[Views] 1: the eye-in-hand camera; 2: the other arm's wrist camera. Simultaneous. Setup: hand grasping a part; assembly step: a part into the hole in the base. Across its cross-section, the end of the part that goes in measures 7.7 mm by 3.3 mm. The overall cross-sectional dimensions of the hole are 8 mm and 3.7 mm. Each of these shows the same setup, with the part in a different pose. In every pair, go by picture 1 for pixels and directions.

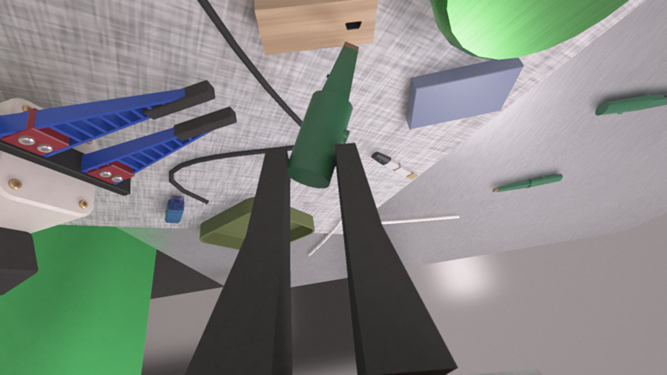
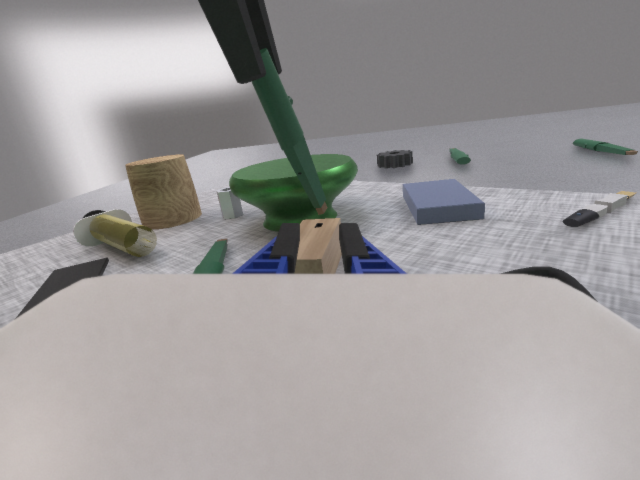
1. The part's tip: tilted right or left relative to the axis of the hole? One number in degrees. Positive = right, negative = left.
+17

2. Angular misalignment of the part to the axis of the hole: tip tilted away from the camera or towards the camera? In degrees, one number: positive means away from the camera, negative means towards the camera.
+16

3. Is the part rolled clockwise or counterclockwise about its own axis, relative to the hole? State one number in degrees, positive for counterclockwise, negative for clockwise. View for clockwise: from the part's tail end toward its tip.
-17

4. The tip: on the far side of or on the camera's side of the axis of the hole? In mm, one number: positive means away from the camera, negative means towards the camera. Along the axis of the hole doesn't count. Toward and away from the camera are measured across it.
+3.5

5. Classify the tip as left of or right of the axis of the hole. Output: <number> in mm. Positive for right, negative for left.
-4.0
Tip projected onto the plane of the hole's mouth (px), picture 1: (347, 34)

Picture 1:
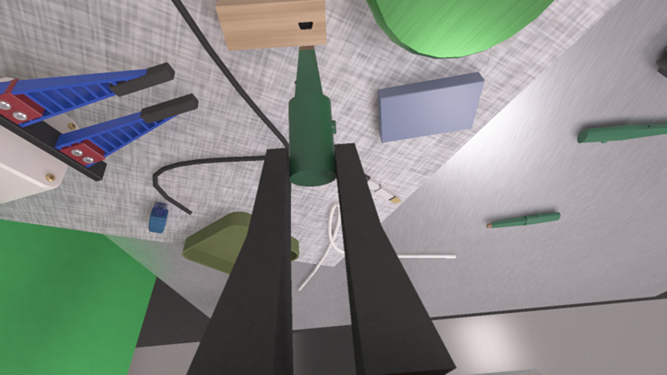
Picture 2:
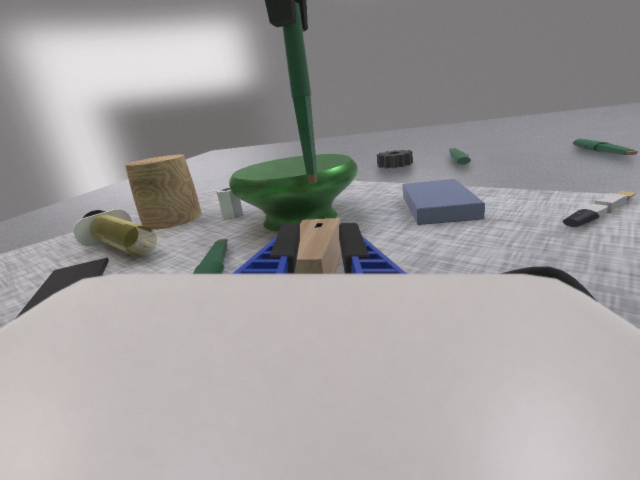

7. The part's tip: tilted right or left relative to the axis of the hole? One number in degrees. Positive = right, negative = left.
0

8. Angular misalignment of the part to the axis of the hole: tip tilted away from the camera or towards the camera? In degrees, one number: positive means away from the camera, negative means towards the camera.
0

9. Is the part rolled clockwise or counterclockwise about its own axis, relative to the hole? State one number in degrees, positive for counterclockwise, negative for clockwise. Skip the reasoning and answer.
0

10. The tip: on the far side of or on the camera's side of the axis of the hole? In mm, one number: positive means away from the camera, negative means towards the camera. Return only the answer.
0.0

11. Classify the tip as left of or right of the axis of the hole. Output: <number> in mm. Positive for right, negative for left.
0.0
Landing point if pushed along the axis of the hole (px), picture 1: (305, 25)

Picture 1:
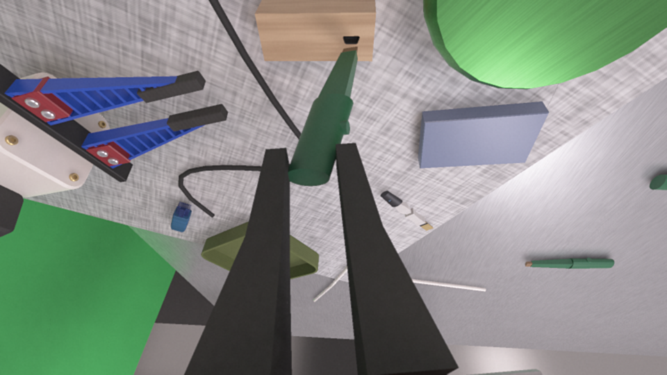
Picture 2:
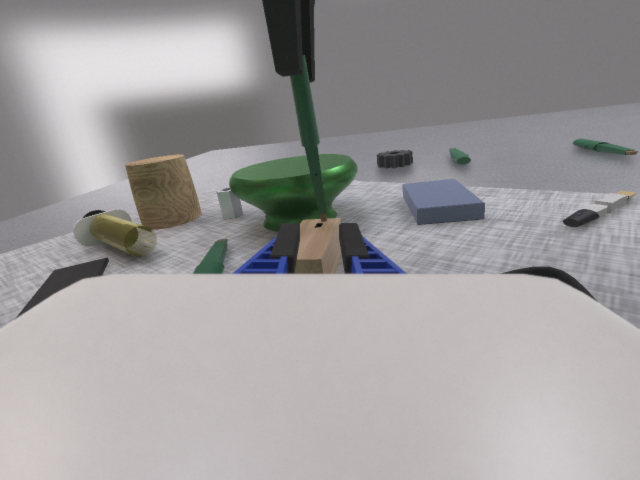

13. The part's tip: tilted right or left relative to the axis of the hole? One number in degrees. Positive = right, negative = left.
+8

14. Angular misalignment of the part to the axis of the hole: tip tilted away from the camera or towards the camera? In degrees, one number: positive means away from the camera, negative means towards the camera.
0

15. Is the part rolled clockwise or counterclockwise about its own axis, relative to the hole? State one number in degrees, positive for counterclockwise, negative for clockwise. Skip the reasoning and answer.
+13

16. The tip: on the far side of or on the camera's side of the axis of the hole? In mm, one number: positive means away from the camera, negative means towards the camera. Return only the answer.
+3.5

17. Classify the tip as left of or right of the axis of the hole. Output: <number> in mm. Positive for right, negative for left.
+0.2
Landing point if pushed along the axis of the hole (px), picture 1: (351, 47)

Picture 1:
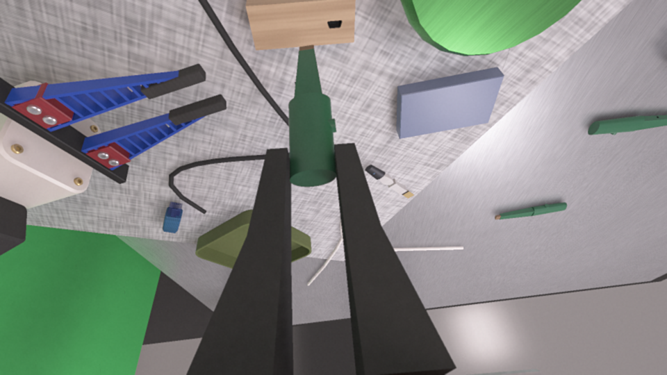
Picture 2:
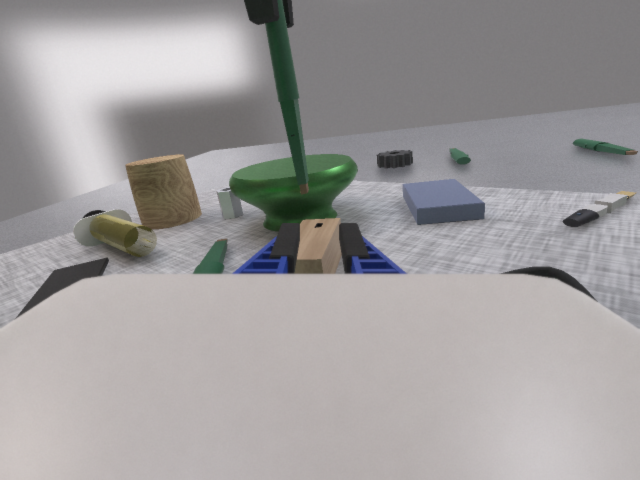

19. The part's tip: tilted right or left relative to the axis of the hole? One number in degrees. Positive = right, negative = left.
+1

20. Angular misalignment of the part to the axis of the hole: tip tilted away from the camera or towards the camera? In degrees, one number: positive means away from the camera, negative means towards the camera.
+1

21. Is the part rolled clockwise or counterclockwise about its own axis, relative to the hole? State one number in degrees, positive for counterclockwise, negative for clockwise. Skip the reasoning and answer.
+5

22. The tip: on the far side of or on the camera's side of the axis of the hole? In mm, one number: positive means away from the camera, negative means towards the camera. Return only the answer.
-2.7

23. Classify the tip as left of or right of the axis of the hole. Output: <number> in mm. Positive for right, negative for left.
-16.9
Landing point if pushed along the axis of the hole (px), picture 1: (304, 25)

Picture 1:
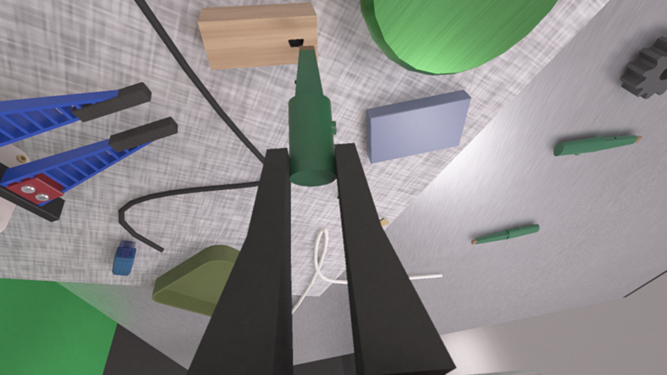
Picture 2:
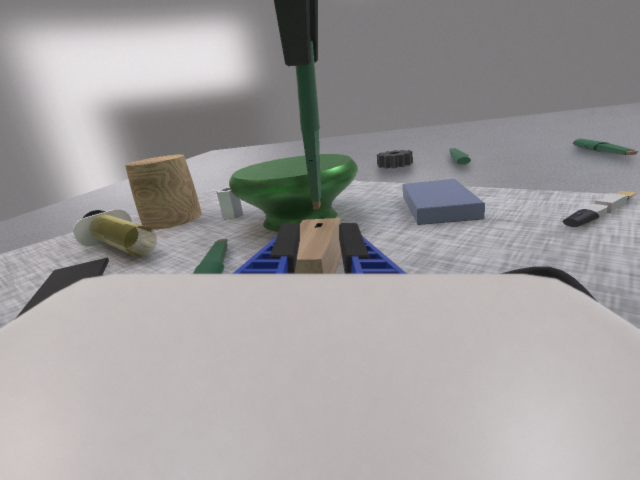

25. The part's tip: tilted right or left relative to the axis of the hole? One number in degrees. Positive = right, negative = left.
+7

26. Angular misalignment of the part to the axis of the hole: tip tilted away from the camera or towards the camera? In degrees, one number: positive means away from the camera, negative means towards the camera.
-3

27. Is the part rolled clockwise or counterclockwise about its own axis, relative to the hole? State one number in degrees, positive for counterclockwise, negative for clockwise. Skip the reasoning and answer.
0

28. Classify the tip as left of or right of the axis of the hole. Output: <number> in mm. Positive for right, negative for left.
+4.6
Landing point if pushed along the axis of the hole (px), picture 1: (304, 41)
